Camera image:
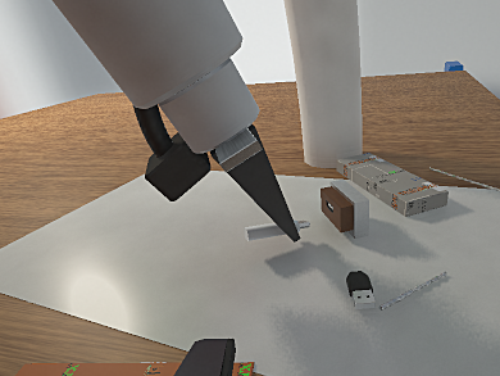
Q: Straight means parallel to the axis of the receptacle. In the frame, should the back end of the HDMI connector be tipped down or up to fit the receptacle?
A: down
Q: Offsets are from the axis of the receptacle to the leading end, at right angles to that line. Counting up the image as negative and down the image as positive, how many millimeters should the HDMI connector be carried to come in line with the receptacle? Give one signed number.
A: -9.4 mm
